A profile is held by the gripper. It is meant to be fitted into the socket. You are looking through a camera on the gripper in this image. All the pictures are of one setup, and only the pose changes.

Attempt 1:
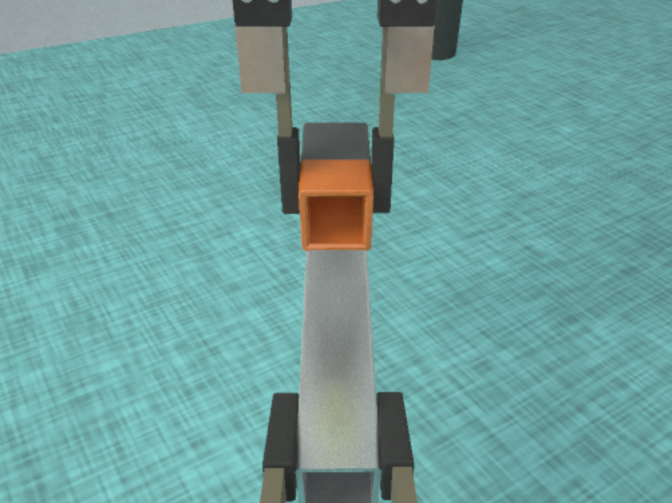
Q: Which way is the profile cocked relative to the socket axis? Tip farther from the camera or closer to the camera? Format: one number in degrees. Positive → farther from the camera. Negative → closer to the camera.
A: 0
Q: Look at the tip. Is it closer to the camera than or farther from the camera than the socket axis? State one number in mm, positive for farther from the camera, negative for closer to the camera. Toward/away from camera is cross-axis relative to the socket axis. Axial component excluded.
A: 0
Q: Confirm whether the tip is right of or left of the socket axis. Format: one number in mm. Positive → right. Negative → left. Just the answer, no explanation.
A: 0
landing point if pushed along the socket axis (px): [336, 222]

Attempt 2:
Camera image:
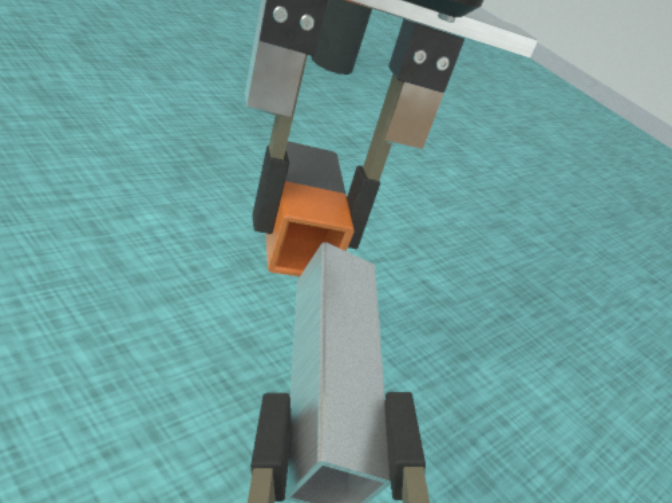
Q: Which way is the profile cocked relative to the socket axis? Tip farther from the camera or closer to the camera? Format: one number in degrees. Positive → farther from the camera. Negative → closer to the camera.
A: 3
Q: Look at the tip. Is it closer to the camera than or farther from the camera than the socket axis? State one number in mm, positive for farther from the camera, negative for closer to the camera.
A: -7
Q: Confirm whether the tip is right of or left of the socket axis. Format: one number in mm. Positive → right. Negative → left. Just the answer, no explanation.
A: 7
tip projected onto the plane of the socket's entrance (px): [328, 232]

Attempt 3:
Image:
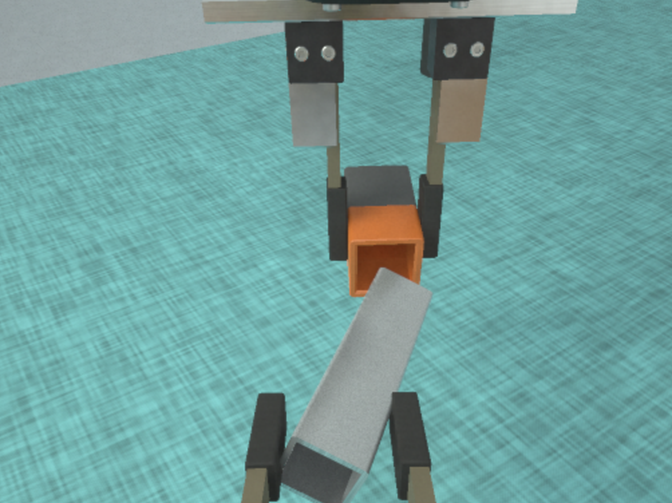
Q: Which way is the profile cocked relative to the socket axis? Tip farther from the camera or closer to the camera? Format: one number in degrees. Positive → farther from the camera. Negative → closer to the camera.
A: 12
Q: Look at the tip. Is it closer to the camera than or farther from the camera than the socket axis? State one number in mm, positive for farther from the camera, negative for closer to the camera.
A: -1
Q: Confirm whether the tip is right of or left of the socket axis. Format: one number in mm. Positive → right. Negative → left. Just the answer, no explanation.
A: 2
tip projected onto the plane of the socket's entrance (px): [390, 266]

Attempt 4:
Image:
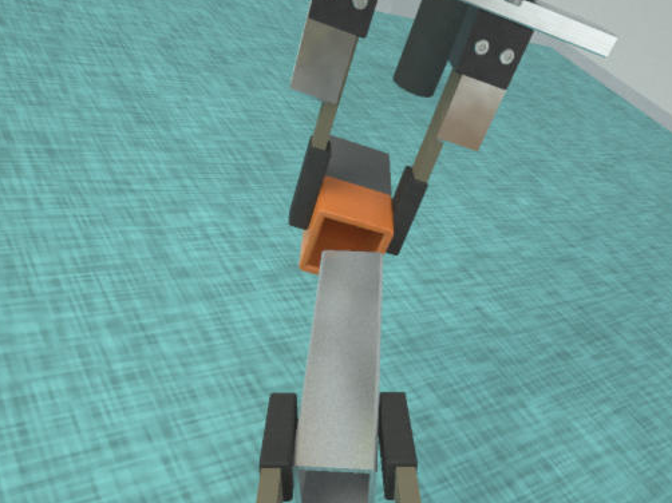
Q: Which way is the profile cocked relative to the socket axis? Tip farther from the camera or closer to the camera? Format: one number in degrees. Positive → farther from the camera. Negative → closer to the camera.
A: 0
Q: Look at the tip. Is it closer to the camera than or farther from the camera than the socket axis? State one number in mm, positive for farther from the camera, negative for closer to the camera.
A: 3
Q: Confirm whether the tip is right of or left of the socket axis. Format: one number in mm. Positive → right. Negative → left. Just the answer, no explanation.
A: 3
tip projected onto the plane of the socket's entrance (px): [352, 258]

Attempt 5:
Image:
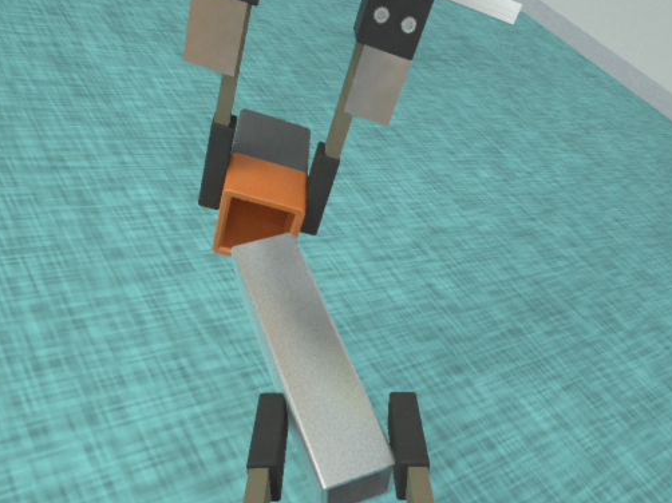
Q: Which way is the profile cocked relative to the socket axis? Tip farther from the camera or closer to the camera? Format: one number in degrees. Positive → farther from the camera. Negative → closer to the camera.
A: -2
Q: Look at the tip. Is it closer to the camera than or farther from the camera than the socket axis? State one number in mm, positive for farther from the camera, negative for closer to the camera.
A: 1
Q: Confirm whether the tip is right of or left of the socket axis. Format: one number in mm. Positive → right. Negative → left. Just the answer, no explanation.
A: 4
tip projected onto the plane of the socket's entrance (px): [268, 236]

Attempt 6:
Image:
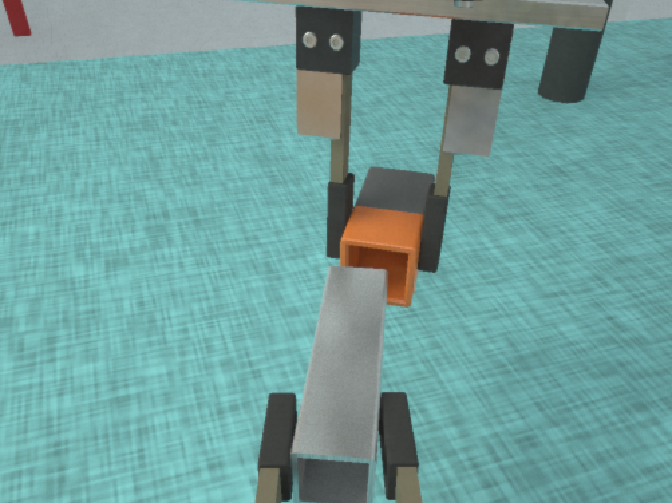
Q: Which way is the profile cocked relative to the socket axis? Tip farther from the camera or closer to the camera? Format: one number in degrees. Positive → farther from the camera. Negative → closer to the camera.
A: 8
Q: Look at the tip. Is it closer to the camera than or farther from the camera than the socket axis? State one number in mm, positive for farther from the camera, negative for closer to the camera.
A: 2
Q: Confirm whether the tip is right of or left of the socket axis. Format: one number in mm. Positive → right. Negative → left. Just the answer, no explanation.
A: -5
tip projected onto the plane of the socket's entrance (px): [362, 274]

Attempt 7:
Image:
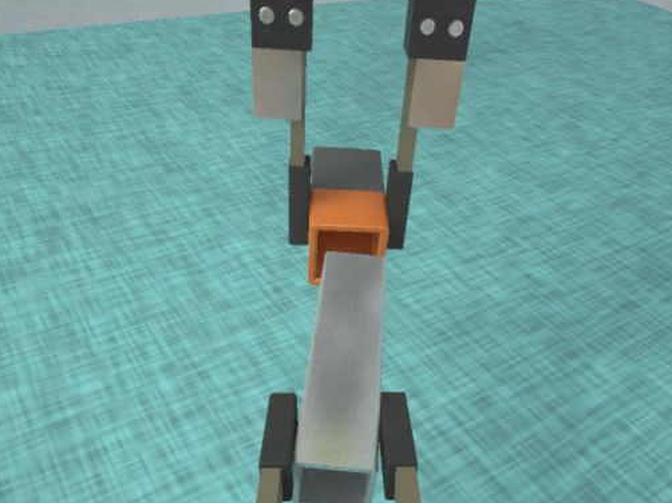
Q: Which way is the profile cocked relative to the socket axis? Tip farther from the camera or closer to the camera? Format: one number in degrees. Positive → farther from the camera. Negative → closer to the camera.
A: 2
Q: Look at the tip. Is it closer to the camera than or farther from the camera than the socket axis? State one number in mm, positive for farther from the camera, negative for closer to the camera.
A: 1
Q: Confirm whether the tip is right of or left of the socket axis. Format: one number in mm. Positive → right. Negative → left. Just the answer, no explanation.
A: 2
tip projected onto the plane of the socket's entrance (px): [353, 260]

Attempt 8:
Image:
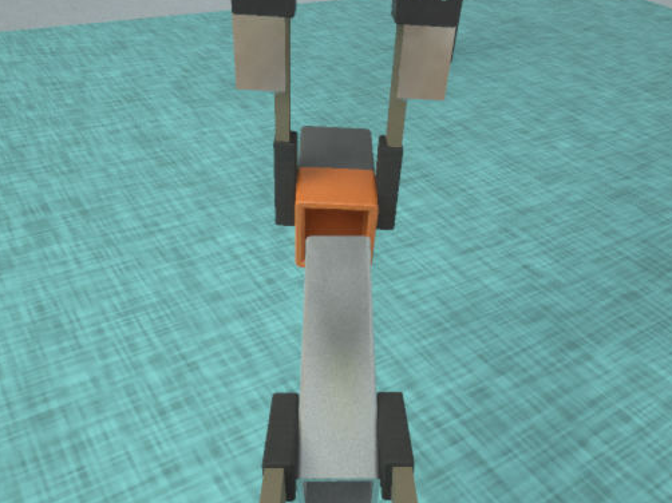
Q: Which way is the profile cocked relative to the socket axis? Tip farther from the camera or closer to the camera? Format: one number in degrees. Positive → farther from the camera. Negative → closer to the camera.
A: -7
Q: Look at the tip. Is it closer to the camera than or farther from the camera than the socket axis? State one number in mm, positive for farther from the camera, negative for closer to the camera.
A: 2
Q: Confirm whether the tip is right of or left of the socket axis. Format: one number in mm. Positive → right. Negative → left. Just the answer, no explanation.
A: 1
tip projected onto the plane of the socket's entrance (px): [338, 243]
